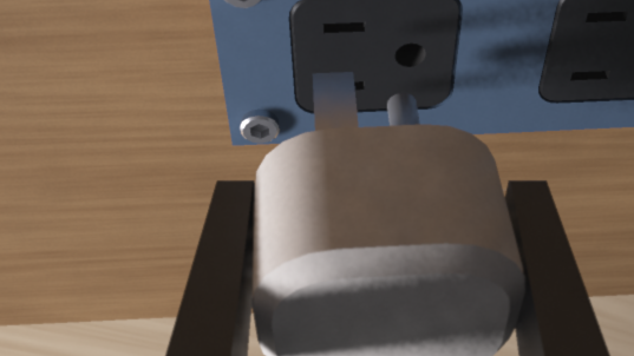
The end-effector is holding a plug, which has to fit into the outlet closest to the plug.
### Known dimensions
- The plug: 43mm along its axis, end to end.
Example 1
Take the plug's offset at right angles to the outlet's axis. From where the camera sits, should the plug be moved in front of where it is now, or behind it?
in front

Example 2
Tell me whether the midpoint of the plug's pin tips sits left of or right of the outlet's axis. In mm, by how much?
left, 2.5 mm

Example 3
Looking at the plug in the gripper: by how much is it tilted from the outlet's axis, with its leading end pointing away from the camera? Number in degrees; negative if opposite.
1.4

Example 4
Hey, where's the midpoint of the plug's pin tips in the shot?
(365, 103)

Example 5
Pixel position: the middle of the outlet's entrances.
(375, 56)

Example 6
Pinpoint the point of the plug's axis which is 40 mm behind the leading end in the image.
(388, 312)

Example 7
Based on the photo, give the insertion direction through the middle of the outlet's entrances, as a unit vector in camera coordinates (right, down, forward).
[-0.06, -0.74, 0.67]

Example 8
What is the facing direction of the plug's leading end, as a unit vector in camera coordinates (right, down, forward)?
[-0.06, -0.73, 0.68]

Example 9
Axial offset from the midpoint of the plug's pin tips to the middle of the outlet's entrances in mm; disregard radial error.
8.8 mm

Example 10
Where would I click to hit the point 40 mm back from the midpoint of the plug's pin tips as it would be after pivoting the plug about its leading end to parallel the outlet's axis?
(388, 316)

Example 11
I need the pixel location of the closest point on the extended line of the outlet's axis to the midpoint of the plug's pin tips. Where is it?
(379, 92)

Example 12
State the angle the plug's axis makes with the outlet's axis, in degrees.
1.4°
